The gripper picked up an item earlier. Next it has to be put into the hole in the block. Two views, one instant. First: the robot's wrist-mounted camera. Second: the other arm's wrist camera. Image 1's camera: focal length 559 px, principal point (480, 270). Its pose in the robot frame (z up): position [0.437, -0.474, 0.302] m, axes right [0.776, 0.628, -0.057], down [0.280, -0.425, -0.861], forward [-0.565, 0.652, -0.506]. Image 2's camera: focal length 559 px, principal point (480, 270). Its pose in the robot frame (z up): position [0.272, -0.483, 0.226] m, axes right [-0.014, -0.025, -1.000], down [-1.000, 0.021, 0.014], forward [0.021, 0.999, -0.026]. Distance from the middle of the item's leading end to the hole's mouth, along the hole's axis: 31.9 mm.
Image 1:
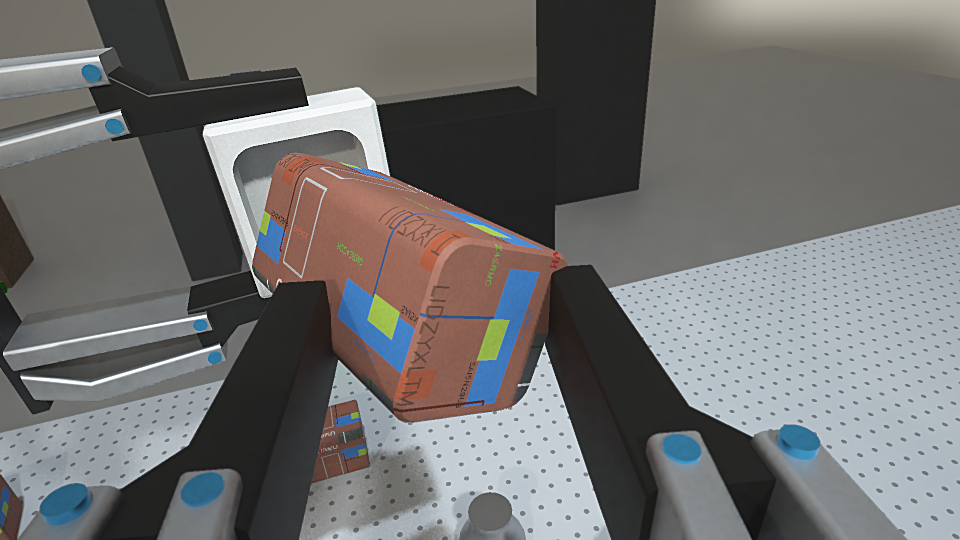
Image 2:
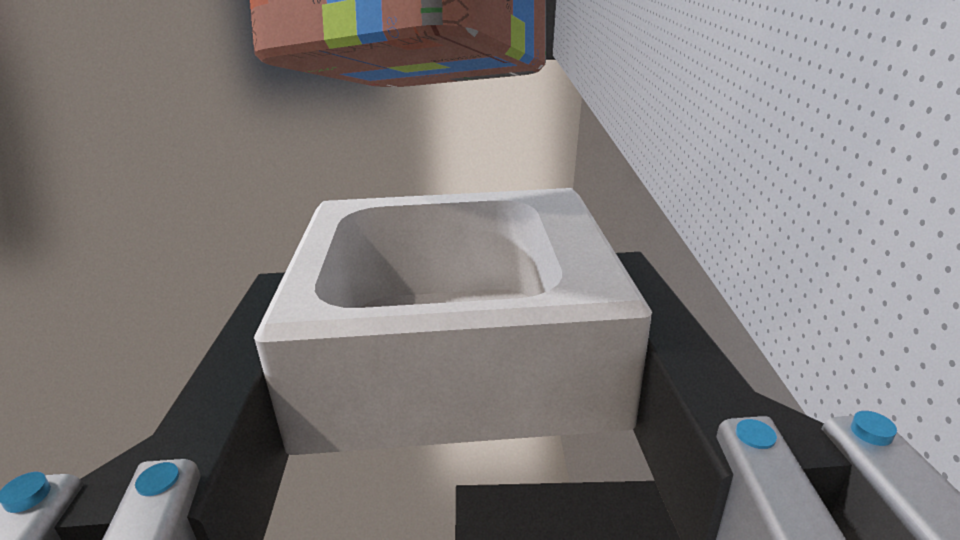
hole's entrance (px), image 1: (310, 199)
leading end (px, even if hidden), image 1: (325, 225)
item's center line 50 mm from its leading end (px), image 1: (423, 290)
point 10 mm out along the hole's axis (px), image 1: (314, 209)
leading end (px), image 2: (410, 67)
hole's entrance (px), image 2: (439, 244)
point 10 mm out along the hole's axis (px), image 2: (435, 195)
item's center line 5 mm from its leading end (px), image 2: (409, 35)
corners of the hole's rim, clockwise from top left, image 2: (343, 208), (532, 198), (572, 294), (305, 311)
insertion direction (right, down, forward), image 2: [0.03, 0.88, 0.48]
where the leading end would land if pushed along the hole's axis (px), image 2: (425, 242)
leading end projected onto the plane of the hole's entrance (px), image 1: (313, 190)

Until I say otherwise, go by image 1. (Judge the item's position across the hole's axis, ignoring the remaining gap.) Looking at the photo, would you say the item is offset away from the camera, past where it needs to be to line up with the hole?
No

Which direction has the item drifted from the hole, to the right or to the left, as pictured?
It has drifted to the right.

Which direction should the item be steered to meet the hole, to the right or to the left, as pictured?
It should be steered to the left.

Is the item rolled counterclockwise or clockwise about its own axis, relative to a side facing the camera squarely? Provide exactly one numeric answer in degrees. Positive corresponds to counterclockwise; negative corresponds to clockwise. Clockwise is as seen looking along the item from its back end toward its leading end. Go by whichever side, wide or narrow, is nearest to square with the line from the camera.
23

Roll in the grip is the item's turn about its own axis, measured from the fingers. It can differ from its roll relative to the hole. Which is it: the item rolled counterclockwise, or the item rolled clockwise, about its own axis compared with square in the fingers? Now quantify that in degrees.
clockwise, 24 degrees

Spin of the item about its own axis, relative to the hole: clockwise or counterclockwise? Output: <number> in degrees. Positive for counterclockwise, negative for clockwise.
-30

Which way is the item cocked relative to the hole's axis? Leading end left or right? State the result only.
left

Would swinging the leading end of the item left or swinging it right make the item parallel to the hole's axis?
right

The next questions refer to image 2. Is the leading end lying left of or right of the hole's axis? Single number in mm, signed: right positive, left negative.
-2.6

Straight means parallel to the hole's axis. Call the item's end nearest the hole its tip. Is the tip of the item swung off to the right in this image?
No.

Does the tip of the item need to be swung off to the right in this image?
Yes.
